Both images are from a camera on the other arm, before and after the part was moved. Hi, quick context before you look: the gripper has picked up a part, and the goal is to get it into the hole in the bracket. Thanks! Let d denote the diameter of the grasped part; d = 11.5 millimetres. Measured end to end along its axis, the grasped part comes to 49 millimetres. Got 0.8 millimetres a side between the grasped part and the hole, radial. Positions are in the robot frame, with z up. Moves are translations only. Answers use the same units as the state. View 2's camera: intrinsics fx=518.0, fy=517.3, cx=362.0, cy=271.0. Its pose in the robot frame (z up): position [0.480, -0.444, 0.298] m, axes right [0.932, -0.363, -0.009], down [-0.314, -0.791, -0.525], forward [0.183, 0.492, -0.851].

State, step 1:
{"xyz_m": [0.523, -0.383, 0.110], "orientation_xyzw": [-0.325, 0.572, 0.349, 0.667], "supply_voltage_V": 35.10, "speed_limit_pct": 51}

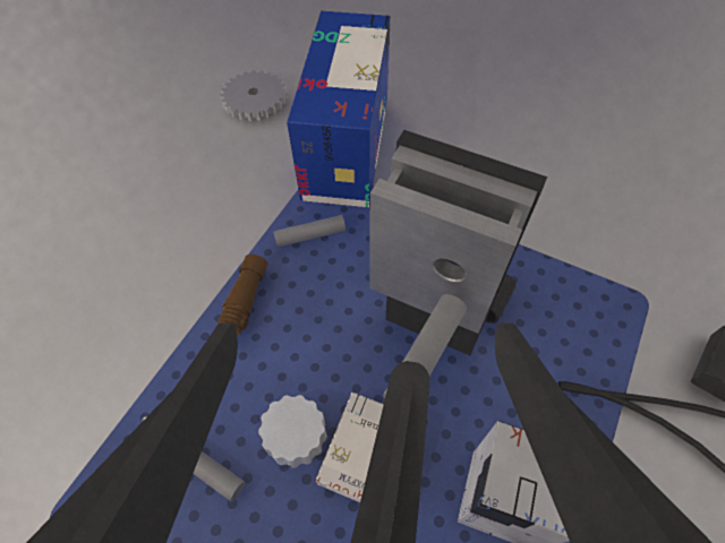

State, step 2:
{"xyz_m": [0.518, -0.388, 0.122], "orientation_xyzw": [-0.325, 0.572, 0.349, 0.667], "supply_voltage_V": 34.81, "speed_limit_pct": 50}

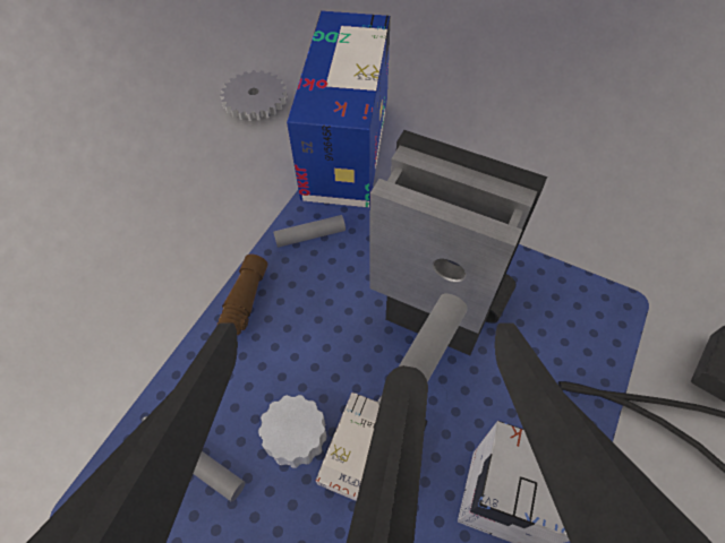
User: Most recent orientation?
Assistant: [-0.325, 0.572, 0.349, 0.667]
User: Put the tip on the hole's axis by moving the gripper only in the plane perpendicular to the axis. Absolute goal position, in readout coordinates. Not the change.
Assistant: [0.513, -0.383, 0.125]
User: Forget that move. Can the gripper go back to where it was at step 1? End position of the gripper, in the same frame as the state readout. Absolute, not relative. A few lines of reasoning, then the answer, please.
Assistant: Now at [0.518, -0.388, 0.122]
Move by [0.005, 0.005, -0.012]
x: 0.518 + 0.005 = 0.523
y: -0.388 + 0.005 = -0.383
z: 0.122 - 0.012 = 0.110
Answer: [0.523, -0.383, 0.110]
